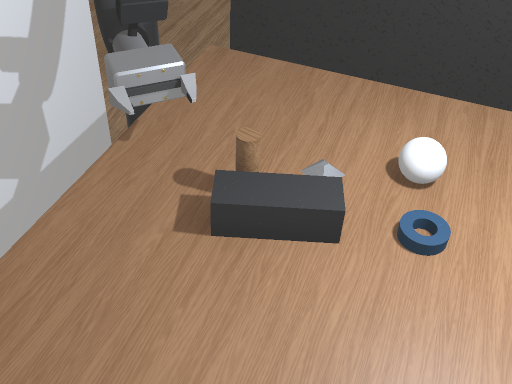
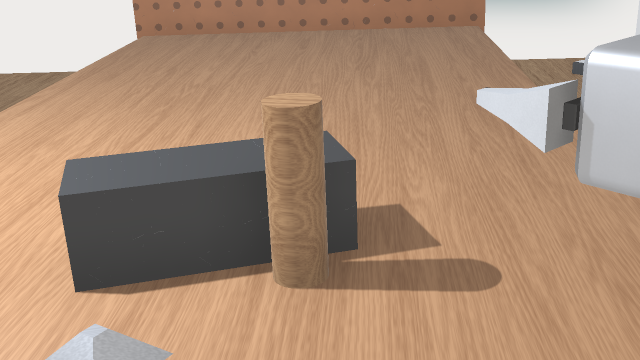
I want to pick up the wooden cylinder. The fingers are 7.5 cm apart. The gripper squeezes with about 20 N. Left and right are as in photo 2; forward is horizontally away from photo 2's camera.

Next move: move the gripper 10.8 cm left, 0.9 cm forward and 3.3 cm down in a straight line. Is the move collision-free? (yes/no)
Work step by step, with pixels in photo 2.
Path of the gripper's tip: (531, 79) to (320, 144)
Height above the table: 11.0 cm to 7.7 cm
Nothing is in the way.
Answer: yes
